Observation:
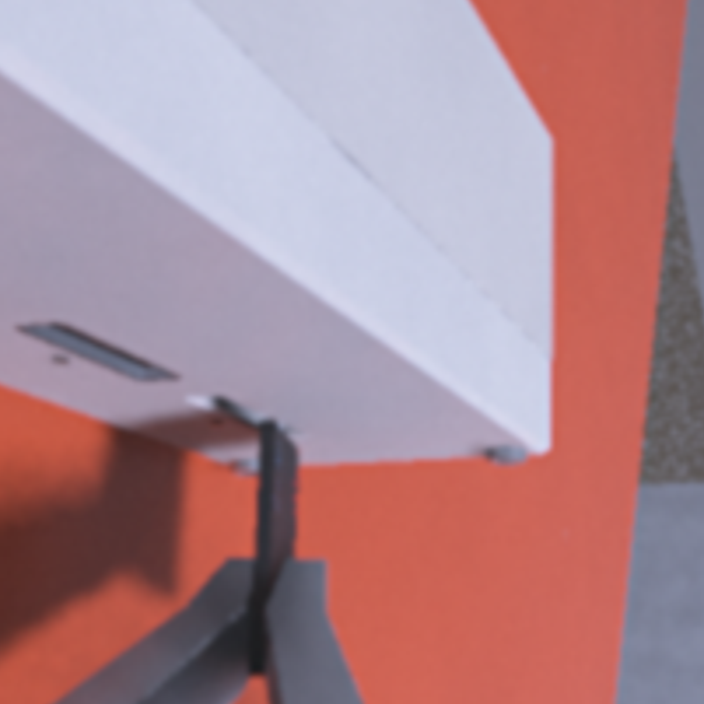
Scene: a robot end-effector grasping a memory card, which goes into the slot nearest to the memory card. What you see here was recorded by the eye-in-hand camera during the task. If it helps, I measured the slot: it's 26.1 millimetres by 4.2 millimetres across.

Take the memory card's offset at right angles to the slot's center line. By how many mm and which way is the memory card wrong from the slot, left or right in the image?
4 mm right

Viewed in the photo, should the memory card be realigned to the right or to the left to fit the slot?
Left
